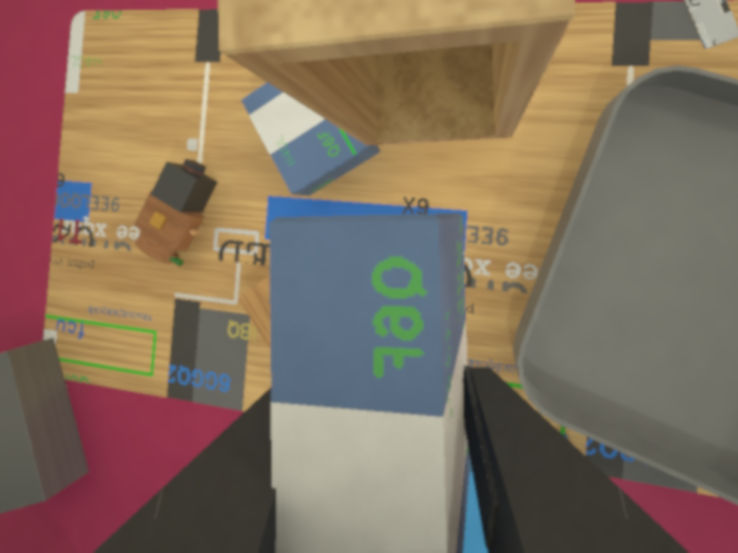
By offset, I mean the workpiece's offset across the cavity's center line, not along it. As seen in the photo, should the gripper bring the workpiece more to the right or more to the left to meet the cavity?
It should bring it more to the right.
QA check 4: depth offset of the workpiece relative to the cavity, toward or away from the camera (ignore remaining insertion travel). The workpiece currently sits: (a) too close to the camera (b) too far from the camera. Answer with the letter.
b
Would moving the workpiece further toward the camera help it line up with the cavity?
Yes
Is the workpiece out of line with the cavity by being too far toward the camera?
No
